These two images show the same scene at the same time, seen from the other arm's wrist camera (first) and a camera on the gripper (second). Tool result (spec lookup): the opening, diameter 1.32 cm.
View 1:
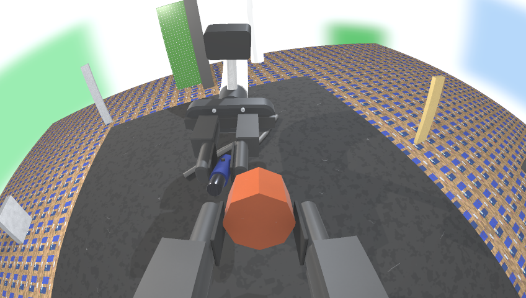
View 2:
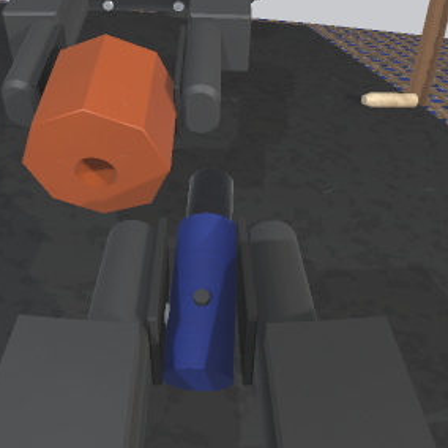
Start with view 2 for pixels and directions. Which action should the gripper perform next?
Tilt the gripped component's rear end 2.1° to the right, pivoting on its leading end. Shift the gripped component 34 mm to the left and 8 mm away from the viewer. Then guide it straight in.
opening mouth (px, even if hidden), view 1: [258, 197]
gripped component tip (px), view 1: [213, 190]
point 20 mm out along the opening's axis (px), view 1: [258, 184]
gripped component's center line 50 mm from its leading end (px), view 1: [225, 164]
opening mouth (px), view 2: [95, 172]
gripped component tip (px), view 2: [211, 181]
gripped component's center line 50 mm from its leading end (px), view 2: [199, 346]
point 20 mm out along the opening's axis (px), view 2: [83, 227]
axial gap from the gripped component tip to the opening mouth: 4 mm
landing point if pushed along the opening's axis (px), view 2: [212, 169]
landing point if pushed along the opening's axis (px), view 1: [212, 193]
